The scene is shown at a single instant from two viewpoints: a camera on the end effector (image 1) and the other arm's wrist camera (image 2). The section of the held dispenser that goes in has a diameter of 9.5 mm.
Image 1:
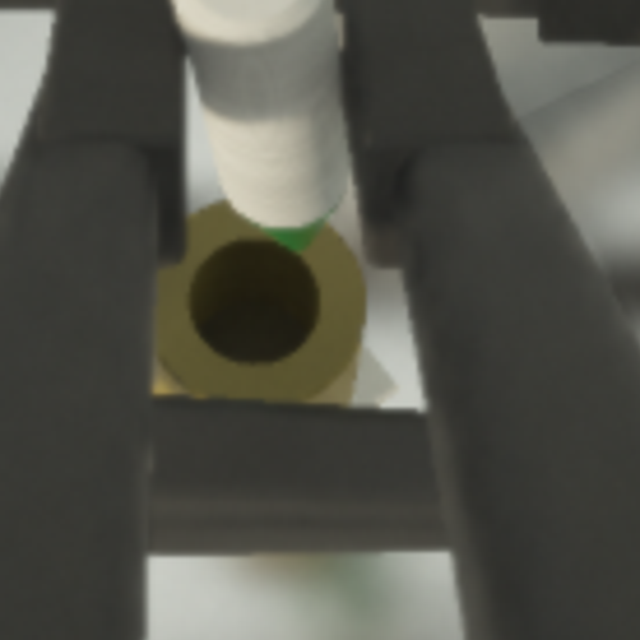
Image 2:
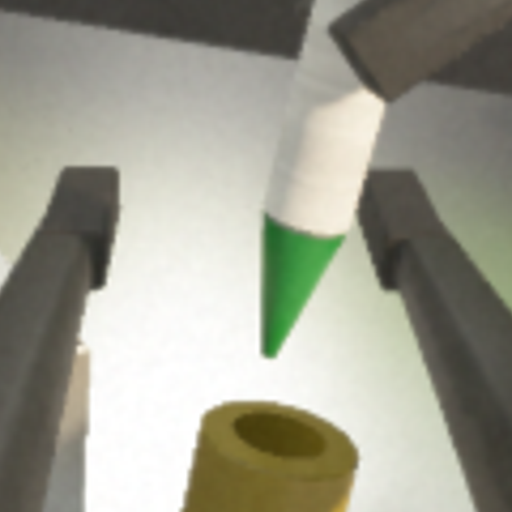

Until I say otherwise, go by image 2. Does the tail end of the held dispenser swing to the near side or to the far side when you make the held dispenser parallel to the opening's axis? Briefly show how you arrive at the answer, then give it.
If it were straight, the held dispenser would be seen about 69° from end-on
It's seen about 64° from end-on
Its tail end leans 69 - 64 = 5° to the near side, so its leading end points to the far side
Answer: Far side
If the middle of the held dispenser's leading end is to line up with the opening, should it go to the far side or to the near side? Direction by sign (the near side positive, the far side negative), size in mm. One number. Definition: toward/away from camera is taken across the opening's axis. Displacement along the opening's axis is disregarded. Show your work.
Image 2: leading end at [268, 356], opening at [279, 434]
Image 1: leading end at [299, 240], opening at [254, 300]
Let g be the gap along the axis, d the offset away from image 2's camera, and s the offset to the right in image 2
s ≈ -3.2 mm
In image 2 it looks 8.0 mm out along the axis: 0.91 g + 0.42 d + 0.01 s = 8.0
In image 1 it looks 3.3 mm across the axis (right is positive): 0.98 d - 0.19 s = 3.3
Solving: g = 7.6 mm, d = 2.7 mm
Answer: +2.7
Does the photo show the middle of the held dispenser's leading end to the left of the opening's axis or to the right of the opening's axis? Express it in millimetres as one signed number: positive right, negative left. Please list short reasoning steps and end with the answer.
Leading end at [268, 356], opening at [279, 434]
Gap along the axis ≈ 7.5 mm
Pushed straight in, it lands at [254, 417]
Its miss has a component of 28.8 px left
Scale that way ≈ 9.0 px/mm
Offset = 28.8 / 9.0 = 3.2 mm
Answer: -3.2
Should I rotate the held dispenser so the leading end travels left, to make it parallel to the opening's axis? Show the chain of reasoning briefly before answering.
Leading end at [268, 356]
30 mm back along its center line: [336, 103]
If it were straight, that would be at [326, 96]
The difference has a component of 11.5 px right
At about 9.5 px/mm, that's 11.5 / 9.5 = 1.2 mm
Its tail end leans asin(1.2 / 30) = 2° that way, so its leading end points left
Answer: No
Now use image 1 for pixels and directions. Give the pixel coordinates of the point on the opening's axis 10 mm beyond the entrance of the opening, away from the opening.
[256, 259]
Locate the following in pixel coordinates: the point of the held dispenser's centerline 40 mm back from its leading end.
[262, 42]
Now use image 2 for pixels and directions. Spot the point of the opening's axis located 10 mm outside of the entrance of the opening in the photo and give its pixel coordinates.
[299, 351]
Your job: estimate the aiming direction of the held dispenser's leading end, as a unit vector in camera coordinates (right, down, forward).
[-0.22, 0.93, 0.28]
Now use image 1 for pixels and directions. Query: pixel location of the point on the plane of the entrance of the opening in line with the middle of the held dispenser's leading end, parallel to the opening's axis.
[296, 271]
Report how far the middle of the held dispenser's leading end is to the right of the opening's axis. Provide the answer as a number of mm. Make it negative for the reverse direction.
+3.2
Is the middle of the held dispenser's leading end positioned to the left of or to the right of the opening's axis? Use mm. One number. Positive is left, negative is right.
-3.2
